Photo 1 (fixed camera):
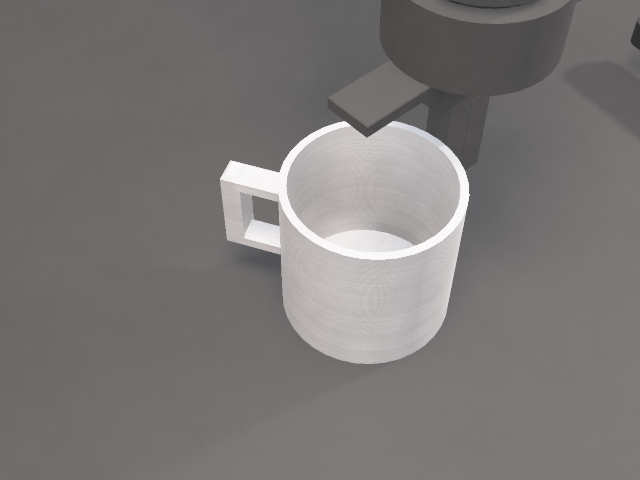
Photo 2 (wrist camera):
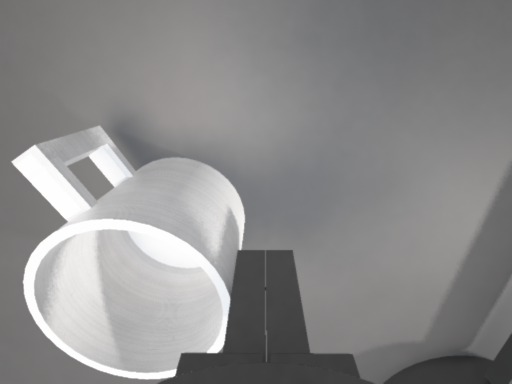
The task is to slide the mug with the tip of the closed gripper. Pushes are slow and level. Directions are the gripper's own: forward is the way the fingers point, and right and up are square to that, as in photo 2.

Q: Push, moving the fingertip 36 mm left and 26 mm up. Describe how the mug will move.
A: It slides, and turns counterclockwise by about 30° (seen from above).

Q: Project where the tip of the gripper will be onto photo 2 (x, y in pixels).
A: (181, 208)

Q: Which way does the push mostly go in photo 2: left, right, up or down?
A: left

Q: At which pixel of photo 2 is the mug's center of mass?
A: (159, 237)

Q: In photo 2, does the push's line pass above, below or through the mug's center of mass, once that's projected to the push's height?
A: Above it

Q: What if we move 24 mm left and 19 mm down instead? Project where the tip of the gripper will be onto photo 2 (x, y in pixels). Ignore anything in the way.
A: (216, 290)

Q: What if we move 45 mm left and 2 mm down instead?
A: (171, 262)

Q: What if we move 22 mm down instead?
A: (265, 295)
